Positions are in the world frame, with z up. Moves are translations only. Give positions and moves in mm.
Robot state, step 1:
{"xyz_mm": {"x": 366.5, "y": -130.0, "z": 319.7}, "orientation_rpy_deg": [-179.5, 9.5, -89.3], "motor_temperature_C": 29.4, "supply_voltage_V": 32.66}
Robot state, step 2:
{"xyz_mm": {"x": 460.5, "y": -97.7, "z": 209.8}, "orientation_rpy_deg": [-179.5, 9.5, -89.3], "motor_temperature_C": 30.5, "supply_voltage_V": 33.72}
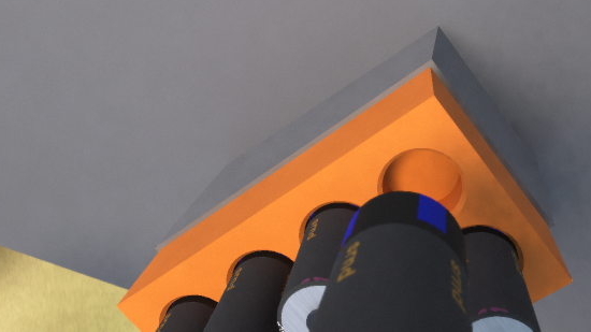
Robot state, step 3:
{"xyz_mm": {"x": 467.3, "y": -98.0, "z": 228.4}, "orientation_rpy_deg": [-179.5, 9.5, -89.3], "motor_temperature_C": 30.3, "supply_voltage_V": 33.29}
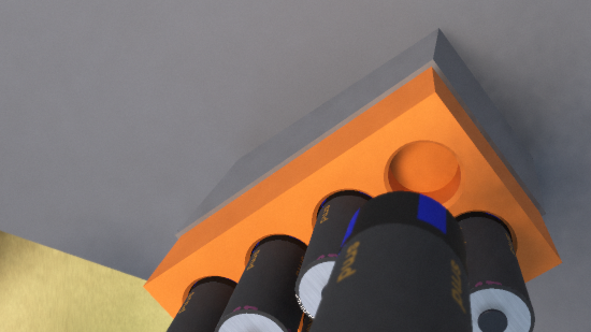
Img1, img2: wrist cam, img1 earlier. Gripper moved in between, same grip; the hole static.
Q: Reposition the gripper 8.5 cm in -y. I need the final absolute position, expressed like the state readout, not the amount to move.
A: {"x": 467.3, "y": -183.0, "z": 228.4}
